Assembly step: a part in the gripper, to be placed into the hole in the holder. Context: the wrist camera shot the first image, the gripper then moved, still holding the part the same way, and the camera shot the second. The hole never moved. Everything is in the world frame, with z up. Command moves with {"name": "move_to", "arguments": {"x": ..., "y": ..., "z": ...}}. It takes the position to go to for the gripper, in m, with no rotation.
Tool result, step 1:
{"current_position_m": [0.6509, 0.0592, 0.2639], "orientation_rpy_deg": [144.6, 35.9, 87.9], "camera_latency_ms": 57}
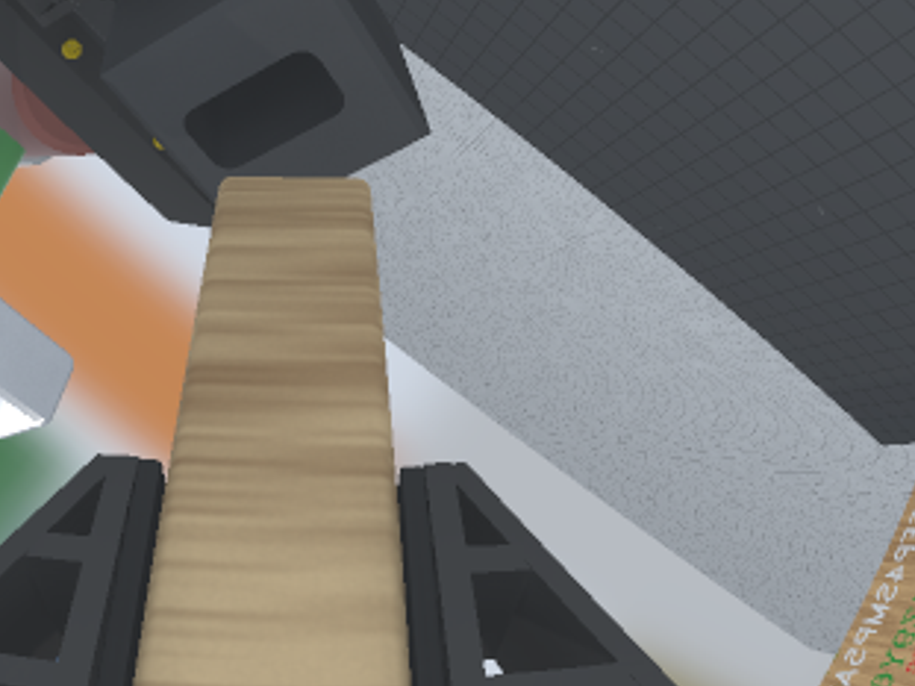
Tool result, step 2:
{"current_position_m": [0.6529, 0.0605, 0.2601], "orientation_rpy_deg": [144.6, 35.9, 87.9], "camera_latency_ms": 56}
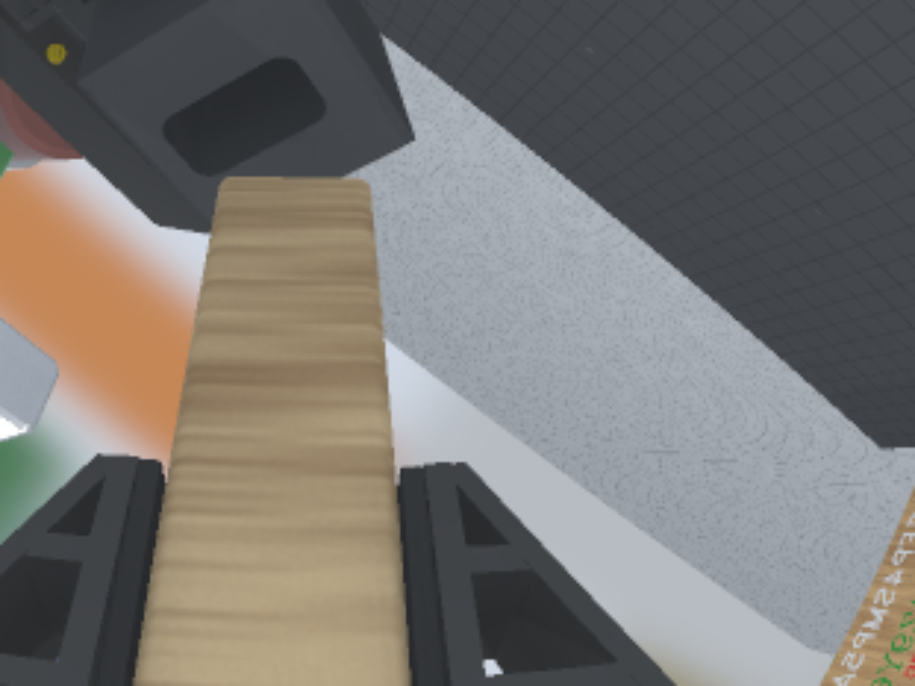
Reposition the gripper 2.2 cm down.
{"name": "move_to", "arguments": {"x": 0.6529, "y": 0.0605, "z": 0.2381}}
